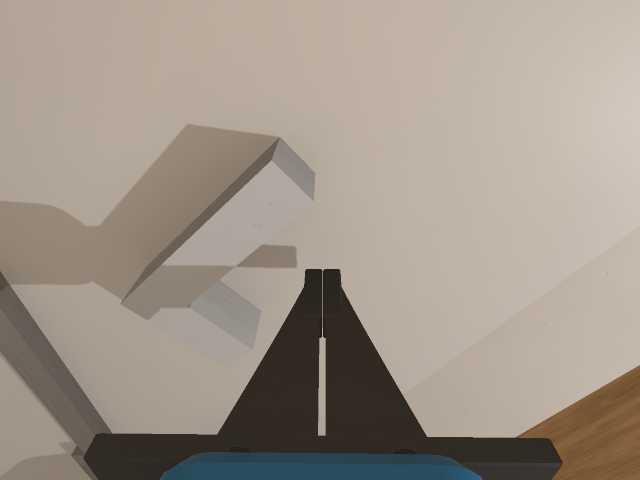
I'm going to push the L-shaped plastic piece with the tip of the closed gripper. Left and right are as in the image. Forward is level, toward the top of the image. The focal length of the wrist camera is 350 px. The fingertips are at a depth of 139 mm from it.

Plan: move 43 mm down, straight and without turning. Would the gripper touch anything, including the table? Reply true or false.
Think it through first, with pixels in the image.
Path of the gripper's tip: [322, 279] to [323, 224]
Height above the table: 14 mm to -29 mm
After 15 mm, a finger hits the table at [308, 248].
Answer: true

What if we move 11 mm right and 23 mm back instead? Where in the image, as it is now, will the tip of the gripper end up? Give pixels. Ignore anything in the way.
[348, 320]

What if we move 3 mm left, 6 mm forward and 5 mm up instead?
[315, 274]

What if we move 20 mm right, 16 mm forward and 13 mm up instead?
[380, 267]

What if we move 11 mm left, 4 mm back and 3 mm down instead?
[295, 283]

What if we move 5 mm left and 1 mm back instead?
[309, 281]
